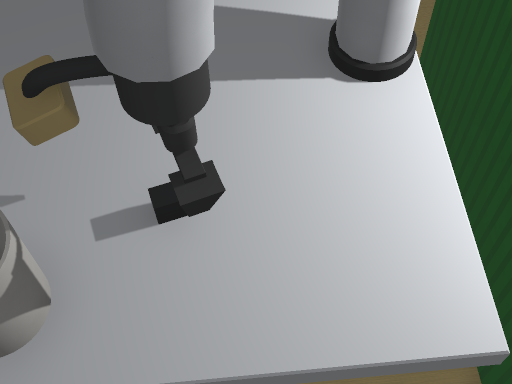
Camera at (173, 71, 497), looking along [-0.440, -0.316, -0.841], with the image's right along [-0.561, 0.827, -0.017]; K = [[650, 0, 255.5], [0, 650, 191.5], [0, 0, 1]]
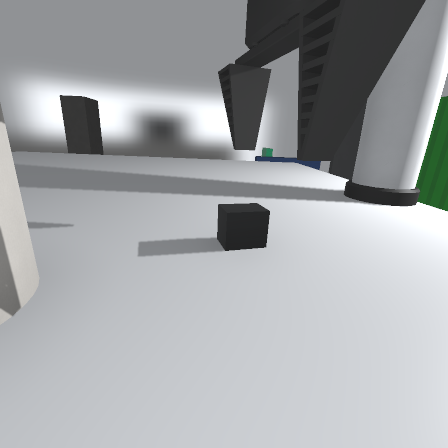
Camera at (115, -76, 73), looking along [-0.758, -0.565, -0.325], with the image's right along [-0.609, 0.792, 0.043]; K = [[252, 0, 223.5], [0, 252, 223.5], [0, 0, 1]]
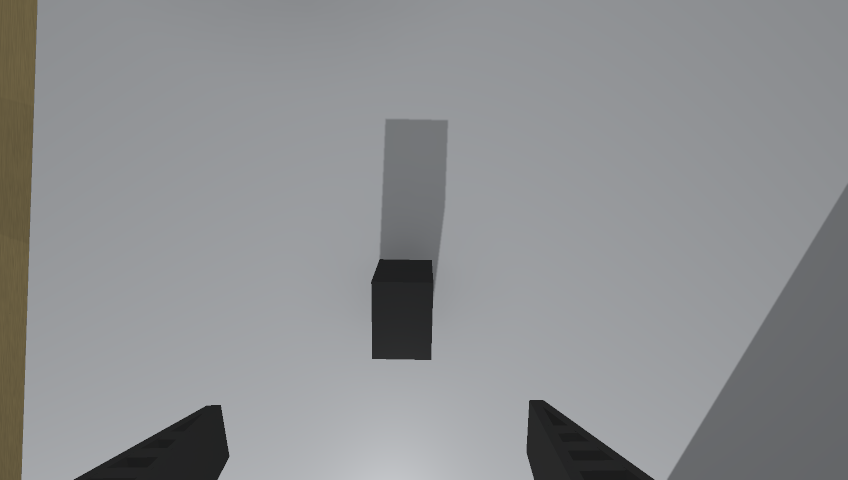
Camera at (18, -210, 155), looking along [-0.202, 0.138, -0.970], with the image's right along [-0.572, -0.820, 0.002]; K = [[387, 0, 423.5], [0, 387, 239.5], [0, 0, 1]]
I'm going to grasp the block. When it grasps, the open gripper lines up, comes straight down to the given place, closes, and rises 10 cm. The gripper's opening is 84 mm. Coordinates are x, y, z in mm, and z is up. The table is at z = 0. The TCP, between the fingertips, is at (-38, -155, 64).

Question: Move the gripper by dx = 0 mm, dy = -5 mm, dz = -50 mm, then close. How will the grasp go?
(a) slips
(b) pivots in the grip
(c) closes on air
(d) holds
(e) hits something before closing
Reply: d
